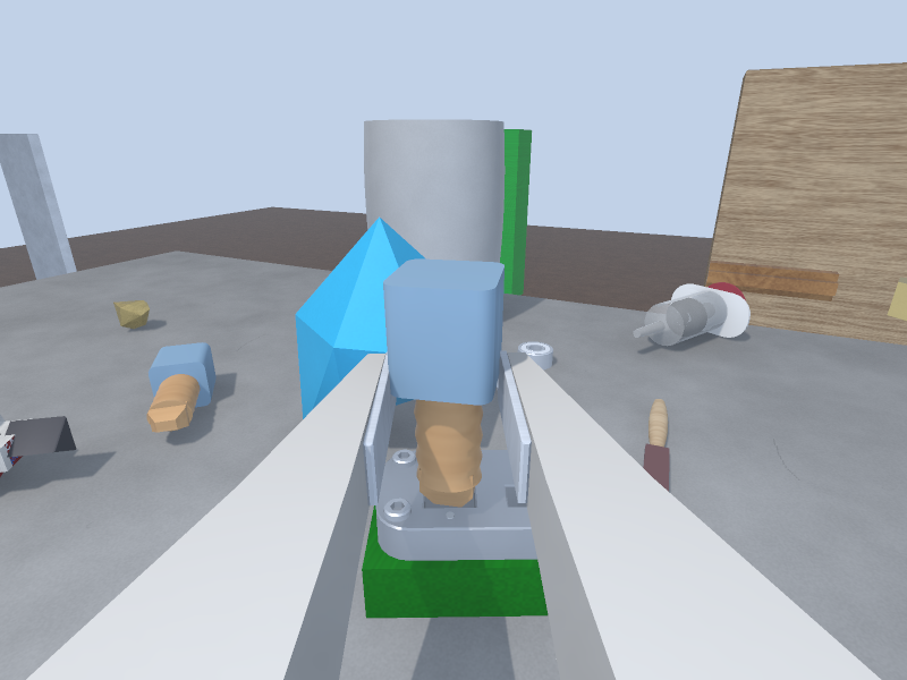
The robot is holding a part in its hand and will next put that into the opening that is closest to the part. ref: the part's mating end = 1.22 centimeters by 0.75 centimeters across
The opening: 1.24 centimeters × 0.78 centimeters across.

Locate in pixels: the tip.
(449, 499)
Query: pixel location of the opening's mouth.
(449, 496)
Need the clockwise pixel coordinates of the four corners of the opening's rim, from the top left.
(425, 486), (474, 485), (476, 506), (423, 507)
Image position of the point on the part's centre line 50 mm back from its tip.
(447, 298)
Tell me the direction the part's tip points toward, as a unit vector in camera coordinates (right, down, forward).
[0.00, 0.92, 0.39]
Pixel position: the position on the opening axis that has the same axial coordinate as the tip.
(449, 488)
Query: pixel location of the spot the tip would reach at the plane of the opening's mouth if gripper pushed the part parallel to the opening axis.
(449, 507)
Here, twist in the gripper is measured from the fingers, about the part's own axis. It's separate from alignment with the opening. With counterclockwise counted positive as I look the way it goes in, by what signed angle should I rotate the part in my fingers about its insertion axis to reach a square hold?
12°
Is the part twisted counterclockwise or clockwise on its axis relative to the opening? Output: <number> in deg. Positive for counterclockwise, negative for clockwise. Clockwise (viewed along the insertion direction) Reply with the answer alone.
-12
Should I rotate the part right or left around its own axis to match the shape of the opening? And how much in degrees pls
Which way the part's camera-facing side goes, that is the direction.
Right, 12°
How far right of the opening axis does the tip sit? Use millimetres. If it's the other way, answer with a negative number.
-0.1
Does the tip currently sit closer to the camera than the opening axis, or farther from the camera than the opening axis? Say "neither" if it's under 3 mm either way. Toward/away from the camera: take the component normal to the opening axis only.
Closer
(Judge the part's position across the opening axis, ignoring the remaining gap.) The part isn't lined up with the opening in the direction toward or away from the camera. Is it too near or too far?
Too near
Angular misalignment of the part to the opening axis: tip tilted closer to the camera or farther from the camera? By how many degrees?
Farther, 1°
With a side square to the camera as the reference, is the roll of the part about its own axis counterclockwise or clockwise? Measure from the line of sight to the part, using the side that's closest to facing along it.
Clockwise
